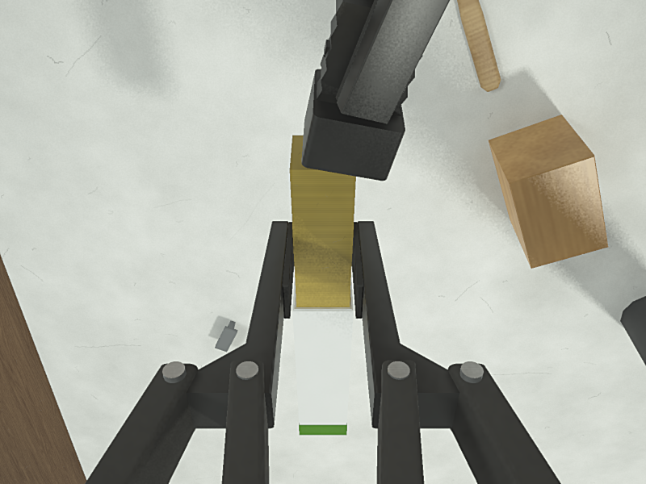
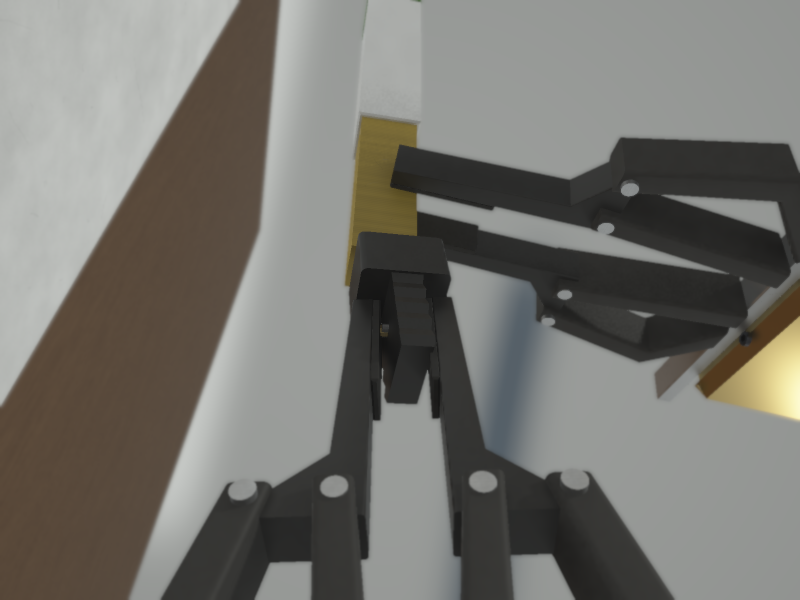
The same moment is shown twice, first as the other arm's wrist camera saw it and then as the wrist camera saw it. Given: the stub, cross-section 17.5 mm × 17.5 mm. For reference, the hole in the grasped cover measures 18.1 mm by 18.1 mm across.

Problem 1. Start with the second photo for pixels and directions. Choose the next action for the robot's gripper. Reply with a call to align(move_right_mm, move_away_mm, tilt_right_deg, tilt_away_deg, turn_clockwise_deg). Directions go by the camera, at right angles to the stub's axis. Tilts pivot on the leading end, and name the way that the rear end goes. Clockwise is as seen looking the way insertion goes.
align(-4.0, 5.1, -6, 11, 0)

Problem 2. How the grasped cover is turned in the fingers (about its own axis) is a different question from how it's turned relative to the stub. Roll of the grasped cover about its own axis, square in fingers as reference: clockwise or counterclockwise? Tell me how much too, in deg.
Clockwise, 12°
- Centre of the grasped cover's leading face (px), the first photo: (344, 148)
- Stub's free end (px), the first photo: (323, 151)
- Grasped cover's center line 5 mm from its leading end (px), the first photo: (348, 133)
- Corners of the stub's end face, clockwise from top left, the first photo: (292, 135), (353, 135), (356, 169), (289, 169)
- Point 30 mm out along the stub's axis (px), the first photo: (323, 43)
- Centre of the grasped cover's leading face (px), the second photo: (394, 267)
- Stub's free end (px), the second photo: (379, 270)
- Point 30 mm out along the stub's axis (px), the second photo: (375, 363)
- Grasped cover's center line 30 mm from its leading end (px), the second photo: (405, 348)
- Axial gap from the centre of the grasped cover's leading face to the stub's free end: 3 mm
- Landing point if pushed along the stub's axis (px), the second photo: (394, 259)
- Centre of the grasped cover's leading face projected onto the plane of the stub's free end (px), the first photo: (343, 158)
